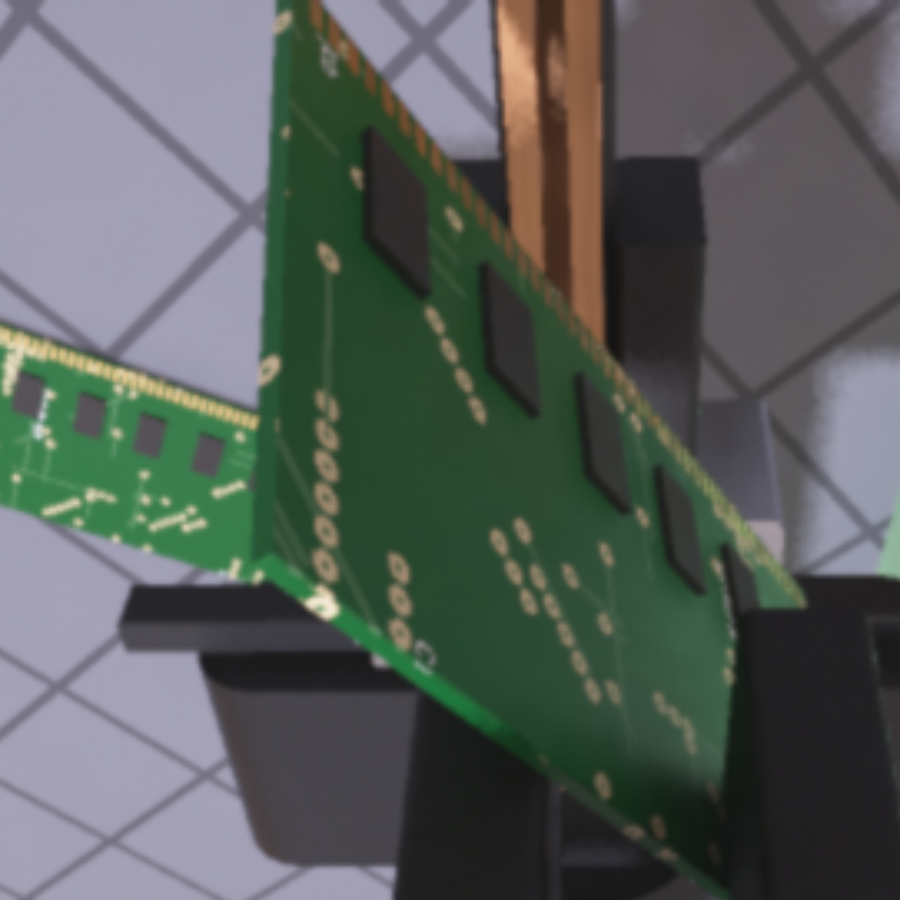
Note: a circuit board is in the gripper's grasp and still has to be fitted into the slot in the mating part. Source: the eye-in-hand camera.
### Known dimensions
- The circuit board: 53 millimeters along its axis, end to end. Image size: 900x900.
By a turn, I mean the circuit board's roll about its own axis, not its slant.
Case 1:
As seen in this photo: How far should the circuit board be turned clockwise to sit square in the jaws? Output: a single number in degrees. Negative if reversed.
+30.7
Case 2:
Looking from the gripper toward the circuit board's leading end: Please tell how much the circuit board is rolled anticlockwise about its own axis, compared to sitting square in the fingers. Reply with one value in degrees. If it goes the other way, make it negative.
+30.7
